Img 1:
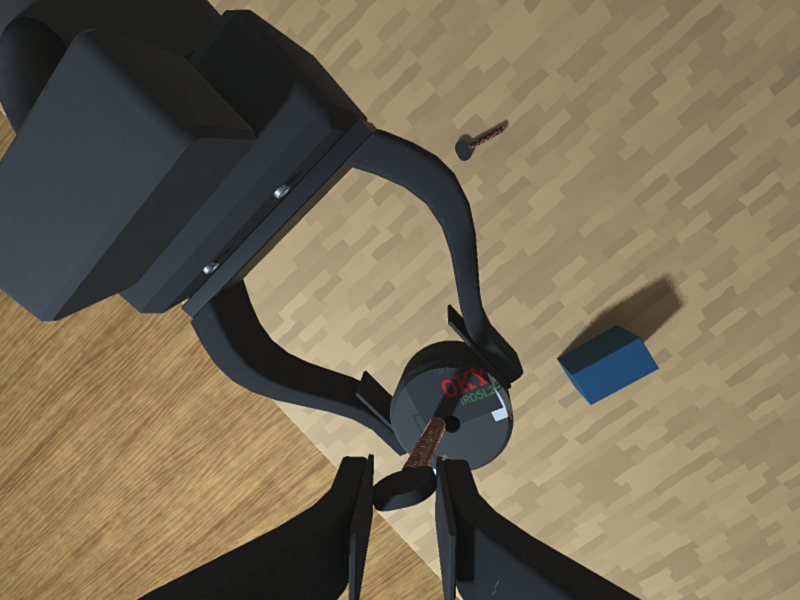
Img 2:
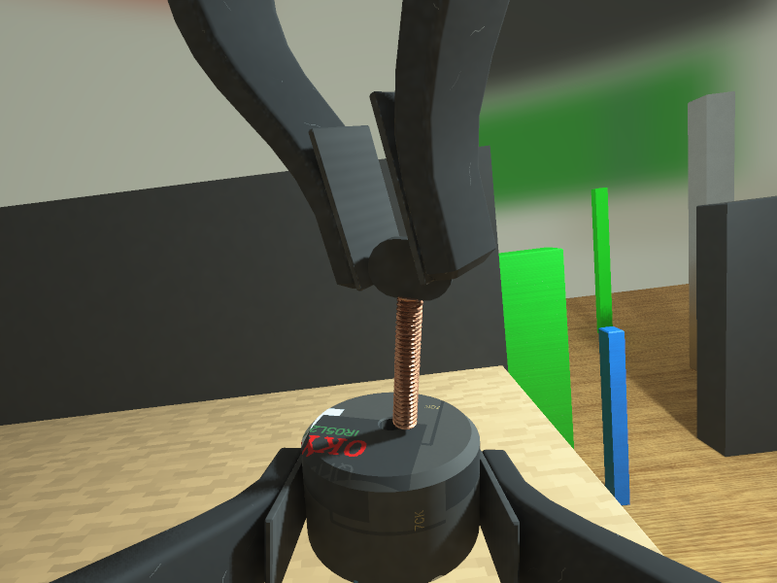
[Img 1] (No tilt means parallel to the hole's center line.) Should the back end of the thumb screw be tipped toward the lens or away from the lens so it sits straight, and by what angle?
Away from the lens, 4°
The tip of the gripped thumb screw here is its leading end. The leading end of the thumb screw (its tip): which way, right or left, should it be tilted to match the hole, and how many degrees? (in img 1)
Left, 9°
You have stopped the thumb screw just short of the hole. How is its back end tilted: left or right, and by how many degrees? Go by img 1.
Left, 9°
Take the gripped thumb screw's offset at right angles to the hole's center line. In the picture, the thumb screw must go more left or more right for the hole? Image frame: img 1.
More right
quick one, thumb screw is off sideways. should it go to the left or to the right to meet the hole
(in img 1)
to the right
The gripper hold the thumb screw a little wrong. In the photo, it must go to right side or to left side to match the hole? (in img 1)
Right side
